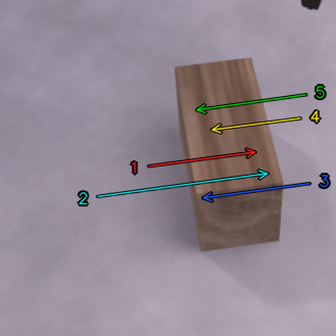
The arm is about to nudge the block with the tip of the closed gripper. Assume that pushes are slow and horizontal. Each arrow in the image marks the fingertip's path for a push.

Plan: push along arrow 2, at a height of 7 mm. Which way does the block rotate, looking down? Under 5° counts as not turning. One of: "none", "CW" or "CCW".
CCW
